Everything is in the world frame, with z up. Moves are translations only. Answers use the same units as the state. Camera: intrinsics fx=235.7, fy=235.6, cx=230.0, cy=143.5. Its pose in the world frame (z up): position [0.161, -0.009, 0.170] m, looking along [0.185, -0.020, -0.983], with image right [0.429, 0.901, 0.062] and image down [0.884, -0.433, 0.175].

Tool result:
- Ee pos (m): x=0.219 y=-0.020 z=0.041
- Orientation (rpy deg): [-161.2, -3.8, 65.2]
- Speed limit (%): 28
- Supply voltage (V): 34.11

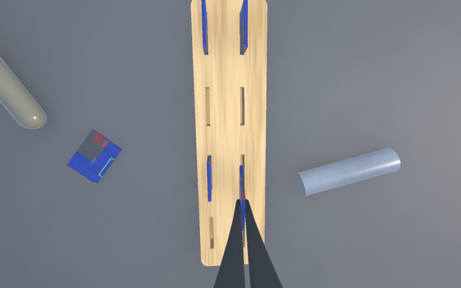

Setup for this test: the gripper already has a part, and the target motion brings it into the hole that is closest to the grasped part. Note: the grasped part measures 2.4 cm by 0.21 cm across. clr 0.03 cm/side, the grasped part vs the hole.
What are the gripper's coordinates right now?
x=0.219 y=-0.020 z=0.041
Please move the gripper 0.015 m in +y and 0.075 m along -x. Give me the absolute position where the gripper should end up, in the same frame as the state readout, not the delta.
x=0.144 y=-0.005 z=0.041
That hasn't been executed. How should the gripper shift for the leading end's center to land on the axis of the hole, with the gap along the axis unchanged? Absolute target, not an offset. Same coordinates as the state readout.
x=0.216 y=-0.017 z=0.041
